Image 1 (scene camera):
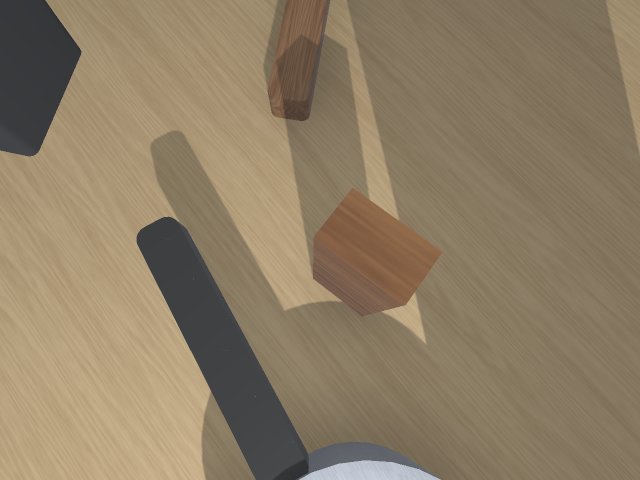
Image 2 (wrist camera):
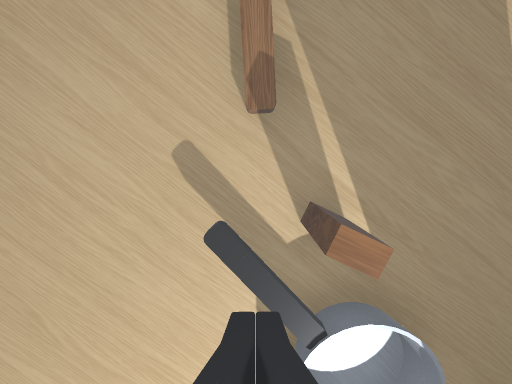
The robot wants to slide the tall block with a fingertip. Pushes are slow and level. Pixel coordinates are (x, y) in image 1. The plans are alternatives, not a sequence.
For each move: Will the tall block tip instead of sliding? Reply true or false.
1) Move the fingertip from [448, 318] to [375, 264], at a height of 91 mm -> true
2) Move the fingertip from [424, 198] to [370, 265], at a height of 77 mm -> true
